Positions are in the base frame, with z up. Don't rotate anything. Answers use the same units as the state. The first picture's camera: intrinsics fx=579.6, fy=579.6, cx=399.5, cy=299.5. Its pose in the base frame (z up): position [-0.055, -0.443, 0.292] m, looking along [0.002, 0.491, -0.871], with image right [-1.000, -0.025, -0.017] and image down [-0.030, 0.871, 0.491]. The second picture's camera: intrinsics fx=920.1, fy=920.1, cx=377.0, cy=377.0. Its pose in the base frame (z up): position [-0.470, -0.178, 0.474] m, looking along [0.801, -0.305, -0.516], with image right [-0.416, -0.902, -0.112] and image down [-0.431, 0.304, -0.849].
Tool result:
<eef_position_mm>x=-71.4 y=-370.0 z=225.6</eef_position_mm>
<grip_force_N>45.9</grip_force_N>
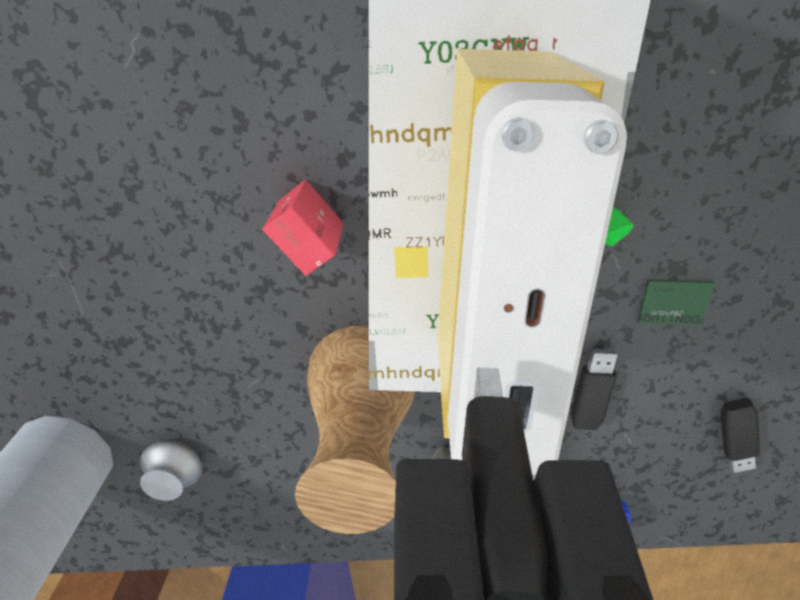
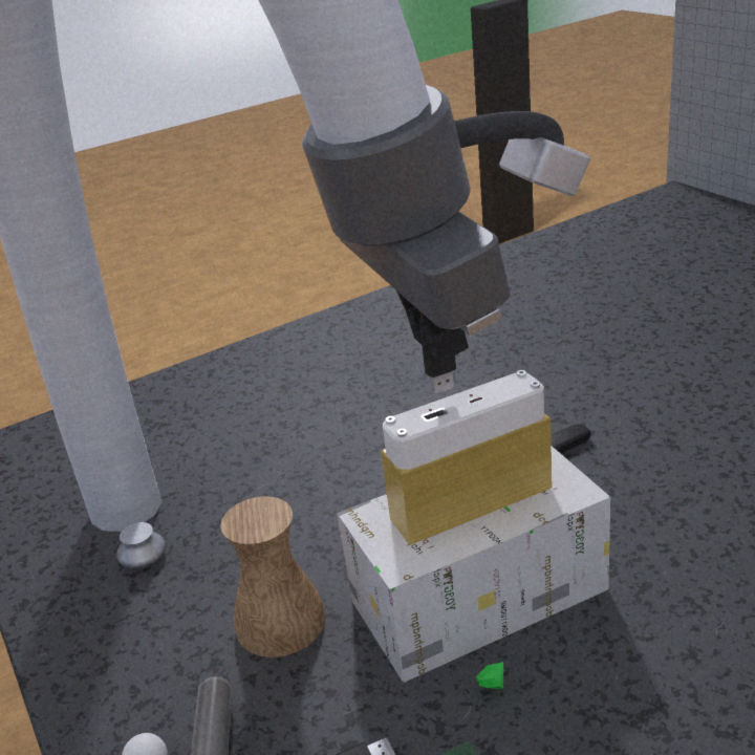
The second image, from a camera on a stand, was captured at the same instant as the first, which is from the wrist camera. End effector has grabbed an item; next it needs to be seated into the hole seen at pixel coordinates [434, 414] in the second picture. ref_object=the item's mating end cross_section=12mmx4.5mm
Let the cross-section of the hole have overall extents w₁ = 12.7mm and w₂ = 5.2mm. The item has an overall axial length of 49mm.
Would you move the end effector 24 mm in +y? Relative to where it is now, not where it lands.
x=0.0 y=24.0 z=0.0
